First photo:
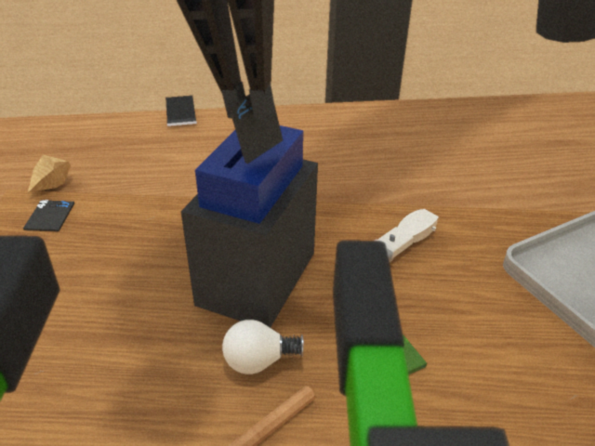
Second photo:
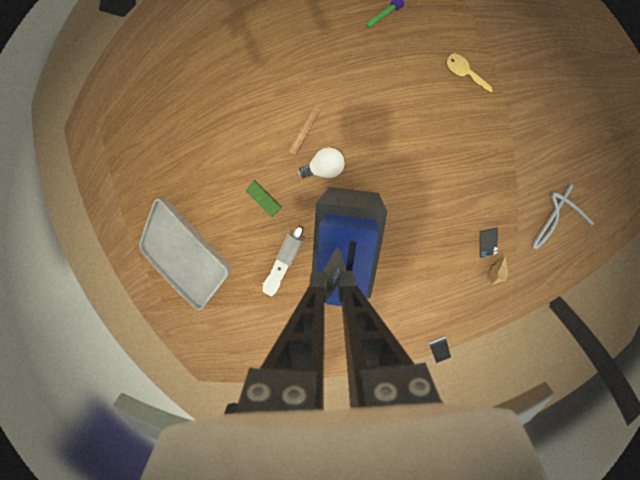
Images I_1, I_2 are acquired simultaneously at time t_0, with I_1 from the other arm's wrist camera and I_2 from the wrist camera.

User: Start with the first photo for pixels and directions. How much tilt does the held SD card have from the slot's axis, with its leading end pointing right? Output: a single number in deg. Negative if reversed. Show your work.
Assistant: Leading end at (264, 151)
30 mm back along its center line: (250, 98)
If it were straight, that would be at (263, 97)
The difference has a component of 12.8 px left
At about 2.14 px/mm, that's 12.8 / 2.14 = 6.0 mm
Its rear end leans asin(6.0 / 30) = 12° that way, so its leading end points right
Answer: 12
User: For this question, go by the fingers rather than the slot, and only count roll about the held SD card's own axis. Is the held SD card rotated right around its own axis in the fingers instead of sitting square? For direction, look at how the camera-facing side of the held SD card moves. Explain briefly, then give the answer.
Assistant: Across its leading end, its midline runs from (246, 163) to (281, 140)
Square in the fingers, that would run from (256, 165) to (271, 138)
So it's rolled about 30° left
Answer: no
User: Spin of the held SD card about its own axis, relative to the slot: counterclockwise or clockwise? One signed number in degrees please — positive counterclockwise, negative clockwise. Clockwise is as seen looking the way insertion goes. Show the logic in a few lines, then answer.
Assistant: Across its leading end, its midline runs from (246, 163) to (281, 140)
Matched to the slot, that would run from (254, 165) to (274, 138)
So it's rolled about 24° clockwise
Answer: -24
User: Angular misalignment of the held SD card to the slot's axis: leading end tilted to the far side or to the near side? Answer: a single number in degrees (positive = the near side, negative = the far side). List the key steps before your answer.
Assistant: Leading end at (264, 151)
30 mm back along its center line: (250, 98)
If it were straight, that would be at (263, 97)
The difference has a component of 0.3 px to the near side
At about 0.98 px/mm, that's 0.3 / 0.98 = 0.3 mm
Its rear end leans asin(0.3 / 30) = 1° that way, so its leading end points to the far side
Answer: -1
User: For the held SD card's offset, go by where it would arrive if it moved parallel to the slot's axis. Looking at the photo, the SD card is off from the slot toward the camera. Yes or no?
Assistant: Yes
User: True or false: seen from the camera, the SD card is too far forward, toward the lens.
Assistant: True
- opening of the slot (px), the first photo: (239, 154)
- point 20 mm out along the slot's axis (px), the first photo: (237, 119)
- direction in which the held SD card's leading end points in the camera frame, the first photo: [0.18, 0.75, 0.64]
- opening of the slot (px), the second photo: (350, 260)
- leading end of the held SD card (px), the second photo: (328, 264)
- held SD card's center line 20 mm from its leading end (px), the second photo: (330, 279)
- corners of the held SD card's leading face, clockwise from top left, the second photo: (336, 247), (339, 248), (320, 280), (317, 279)
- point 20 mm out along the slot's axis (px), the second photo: (348, 277)
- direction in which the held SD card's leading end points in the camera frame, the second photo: [-0.02, -0.29, 0.96]
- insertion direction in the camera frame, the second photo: [0.16, -0.37, 0.91]
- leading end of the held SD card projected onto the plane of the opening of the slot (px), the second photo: (329, 261)
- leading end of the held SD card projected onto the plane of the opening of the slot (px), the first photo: (264, 157)
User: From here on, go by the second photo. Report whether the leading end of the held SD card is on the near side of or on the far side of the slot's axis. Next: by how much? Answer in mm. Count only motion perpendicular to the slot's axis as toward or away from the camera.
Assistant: 3.4 mm to the far side
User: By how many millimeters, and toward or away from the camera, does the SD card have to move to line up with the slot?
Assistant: 3.4 mm toward the camera.
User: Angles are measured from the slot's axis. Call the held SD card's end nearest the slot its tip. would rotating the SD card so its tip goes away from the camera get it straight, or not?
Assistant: no
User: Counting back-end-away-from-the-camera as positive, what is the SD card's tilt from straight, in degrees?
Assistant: -6 degrees
